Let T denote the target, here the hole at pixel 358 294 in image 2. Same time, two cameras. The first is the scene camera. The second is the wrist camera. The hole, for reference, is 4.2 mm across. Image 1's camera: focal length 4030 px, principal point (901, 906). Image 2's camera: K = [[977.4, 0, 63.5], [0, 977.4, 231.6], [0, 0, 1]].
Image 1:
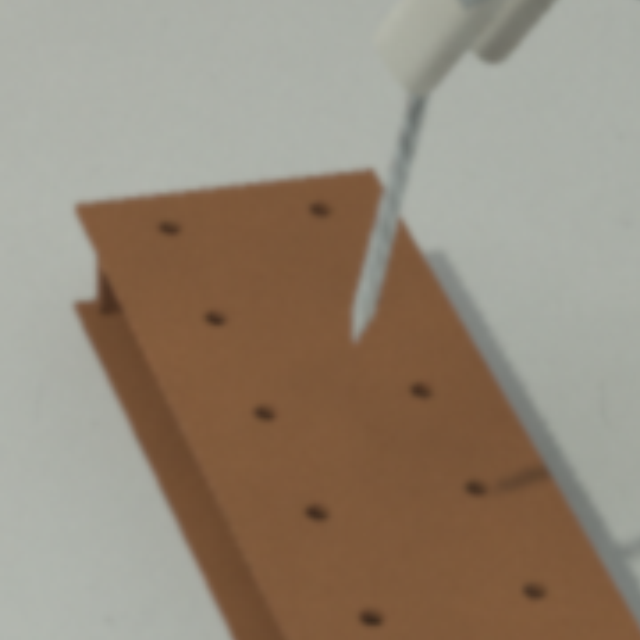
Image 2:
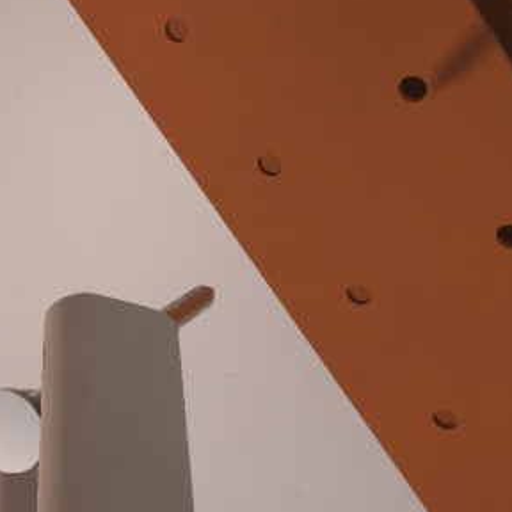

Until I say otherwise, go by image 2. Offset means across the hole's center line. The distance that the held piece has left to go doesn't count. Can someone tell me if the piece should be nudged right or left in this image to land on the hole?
It should be nudged right.

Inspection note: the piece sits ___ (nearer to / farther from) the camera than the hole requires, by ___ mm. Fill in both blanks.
Nearer to, 13.9 mm

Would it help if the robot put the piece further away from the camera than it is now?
Yes

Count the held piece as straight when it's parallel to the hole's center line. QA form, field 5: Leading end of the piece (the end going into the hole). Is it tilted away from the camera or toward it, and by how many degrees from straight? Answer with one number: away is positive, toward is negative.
21°

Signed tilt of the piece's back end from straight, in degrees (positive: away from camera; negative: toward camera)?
-21°

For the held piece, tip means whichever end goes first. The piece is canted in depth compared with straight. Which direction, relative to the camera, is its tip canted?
Away from the camera
